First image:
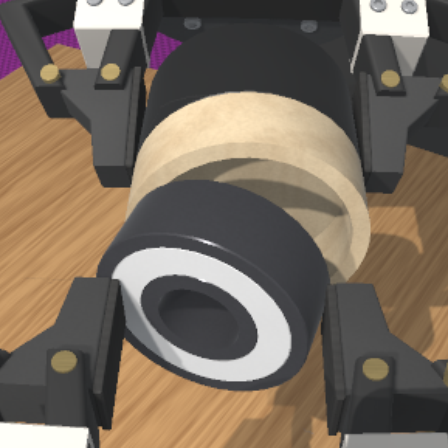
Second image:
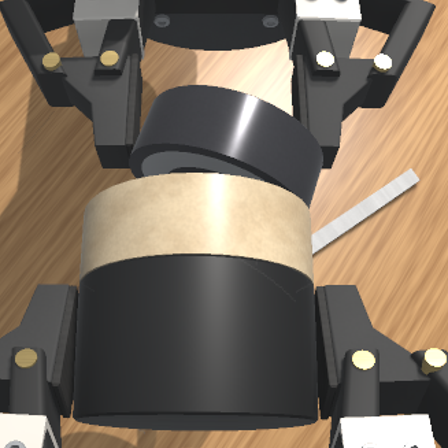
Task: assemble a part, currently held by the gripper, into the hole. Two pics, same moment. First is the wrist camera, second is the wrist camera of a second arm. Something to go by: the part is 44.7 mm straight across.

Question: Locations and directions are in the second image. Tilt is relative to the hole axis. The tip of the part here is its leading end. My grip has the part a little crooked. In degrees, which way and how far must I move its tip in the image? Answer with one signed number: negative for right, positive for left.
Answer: -18°
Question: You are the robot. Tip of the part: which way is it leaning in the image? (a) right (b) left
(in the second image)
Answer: b
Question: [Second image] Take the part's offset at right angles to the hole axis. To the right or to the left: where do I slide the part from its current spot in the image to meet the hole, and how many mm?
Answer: To the left, 4 mm
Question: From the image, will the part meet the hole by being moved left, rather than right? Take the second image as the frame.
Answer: Yes
